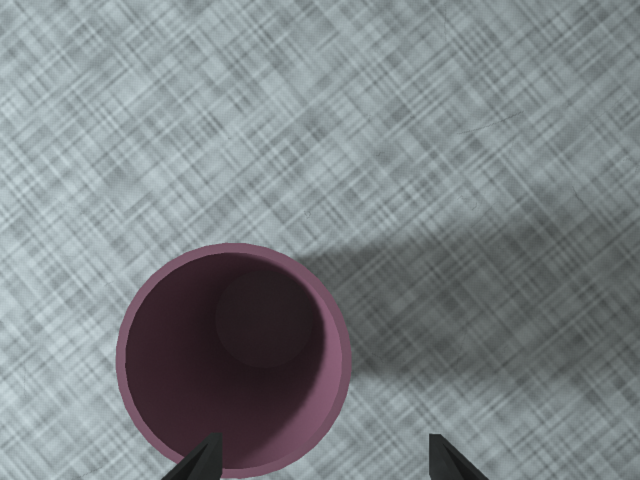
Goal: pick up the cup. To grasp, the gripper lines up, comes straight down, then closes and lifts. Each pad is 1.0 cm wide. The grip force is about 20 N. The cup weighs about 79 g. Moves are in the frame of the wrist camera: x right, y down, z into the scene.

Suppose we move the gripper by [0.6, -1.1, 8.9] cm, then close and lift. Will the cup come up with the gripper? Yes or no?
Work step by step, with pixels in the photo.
Open fingertips: [276, 341] and [399, 341]
Their height above the table: 7.5 cm
Way in: clear.
The fingers overlap it by 2.6 cm from their tips.
Width at the pads: 0.6 cm
Once gripped, the pads press on it about 5° from head-on.
Weight: about 79 g
Center of mass: [253, 333], 3.9 cm horizontally from the middle of where it's gripped
The pads can hold that.
Answer: Yes

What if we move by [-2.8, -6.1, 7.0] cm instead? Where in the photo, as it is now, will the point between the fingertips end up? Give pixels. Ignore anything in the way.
[247, 213]
